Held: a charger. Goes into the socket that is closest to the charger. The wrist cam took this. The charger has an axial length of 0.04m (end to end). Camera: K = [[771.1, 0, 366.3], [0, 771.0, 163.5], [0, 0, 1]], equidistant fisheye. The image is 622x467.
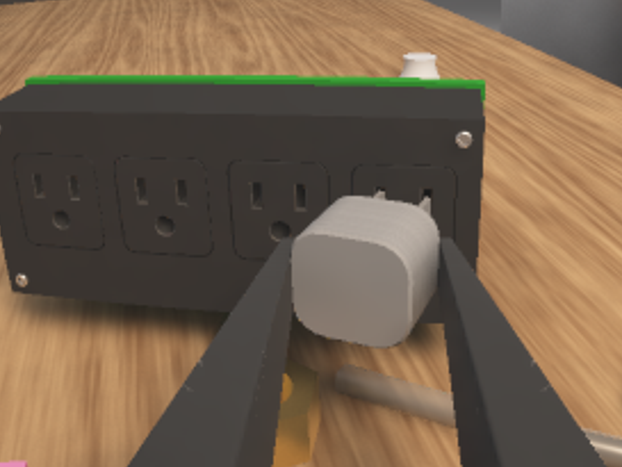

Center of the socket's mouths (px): (403,217)
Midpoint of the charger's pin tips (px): (404,222)
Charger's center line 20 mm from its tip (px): (378,254)
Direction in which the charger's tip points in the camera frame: [0.36, -0.32, 0.88]
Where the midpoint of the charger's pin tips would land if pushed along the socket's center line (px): (406,207)
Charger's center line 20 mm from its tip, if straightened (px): (400,256)
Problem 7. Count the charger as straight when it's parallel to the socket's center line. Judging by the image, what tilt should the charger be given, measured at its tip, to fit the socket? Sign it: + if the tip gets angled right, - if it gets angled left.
-15°
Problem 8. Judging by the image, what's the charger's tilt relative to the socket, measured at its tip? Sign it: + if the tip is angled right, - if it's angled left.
15°
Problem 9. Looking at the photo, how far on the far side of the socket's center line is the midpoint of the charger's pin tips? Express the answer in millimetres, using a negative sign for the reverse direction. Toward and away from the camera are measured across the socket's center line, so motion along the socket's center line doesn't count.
-3
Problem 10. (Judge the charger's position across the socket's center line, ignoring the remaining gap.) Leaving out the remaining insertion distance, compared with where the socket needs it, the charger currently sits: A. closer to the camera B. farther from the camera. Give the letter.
A
